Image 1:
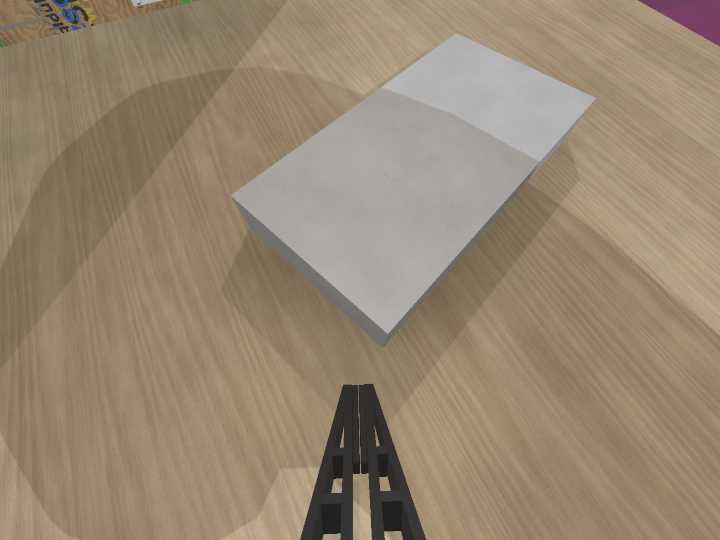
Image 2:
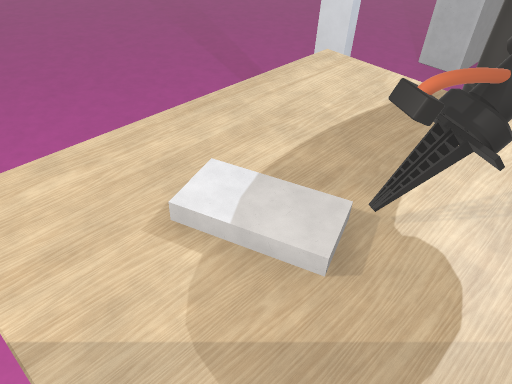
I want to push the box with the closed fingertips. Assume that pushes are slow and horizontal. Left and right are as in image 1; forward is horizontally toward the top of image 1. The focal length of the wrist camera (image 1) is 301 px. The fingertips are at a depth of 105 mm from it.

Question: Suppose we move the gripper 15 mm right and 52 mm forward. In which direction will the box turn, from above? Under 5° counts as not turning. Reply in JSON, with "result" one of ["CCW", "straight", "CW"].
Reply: {"result": "straight"}

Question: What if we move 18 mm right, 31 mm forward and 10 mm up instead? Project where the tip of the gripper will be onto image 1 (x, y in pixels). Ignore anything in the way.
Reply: (406, 297)

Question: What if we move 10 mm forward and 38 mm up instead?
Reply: (358, 337)
